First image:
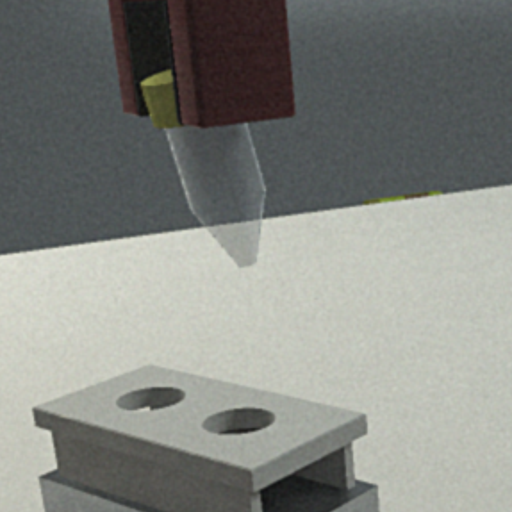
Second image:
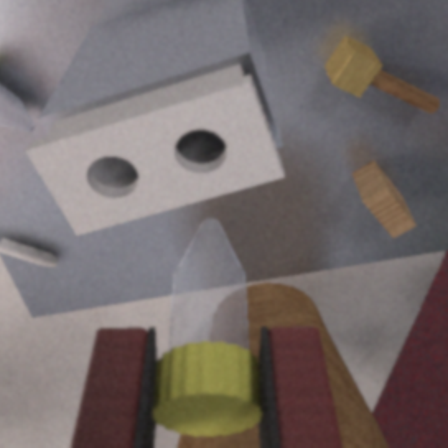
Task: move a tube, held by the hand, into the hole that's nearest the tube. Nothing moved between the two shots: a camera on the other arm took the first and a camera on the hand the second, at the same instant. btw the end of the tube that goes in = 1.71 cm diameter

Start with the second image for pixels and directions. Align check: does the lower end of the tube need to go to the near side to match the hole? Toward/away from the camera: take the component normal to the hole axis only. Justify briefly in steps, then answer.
The second image: leading end at [210, 223], hole at [200, 151]
The first image: leading end at [247, 263], hole at [239, 420]
Let g be the gap along the axis, d the offset away from the second image's camera, and s the offset to the right in the second image
s ≈ 3.4 mm
In the second image it looks 18.2 mm out along the axis: 0.58 g + 0.81 d - 0.01 s = 18.2
In the first image it looks 35.4 mm out along the axis: 0.94 g - 0.13 d - 0.32 s = 35.4
Solving: g = 38.2 mm, d = -4.8 mm
Answer: no
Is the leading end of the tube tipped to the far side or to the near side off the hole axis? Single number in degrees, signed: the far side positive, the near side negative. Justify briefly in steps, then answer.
Leading end at [210, 223]
30 mm back along its center line: [208, 342]
If it were straight, that would be at [209, 326]
The difference has a component of 18.6 px to the far side
At about 3.2 px/mm, that's 18.6 / 3.2 = 5.8 mm
Its back end leans asin(5.8 / 30) = 11° that way, so its leading end points to the near side
Answer: -11
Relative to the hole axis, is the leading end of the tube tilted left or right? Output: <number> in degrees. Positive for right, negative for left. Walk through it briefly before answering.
Leading end at [210, 223]
30 mm back along its center line: [208, 342]
If it were straight, that would be at [209, 326]
The difference has a component of 0.5 px left
At about 4.71 px/mm, that's 0.5 / 4.71 = 0.1 mm
Its back end leans asin(0.1 / 30) = 0° that way
Answer: 0
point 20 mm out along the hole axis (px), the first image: [230, 341]
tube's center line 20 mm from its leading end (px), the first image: [222, 179]
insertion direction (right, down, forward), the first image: [0.05, 0.93, 0.37]
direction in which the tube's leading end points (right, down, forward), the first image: [0.22, 0.87, 0.45]
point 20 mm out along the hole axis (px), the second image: [199, 191]
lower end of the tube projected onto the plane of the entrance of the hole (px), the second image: [211, 139]
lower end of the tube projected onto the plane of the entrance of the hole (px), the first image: [263, 420]
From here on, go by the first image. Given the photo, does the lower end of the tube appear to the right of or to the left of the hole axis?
right
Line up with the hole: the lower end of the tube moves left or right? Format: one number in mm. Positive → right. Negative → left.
-5.9
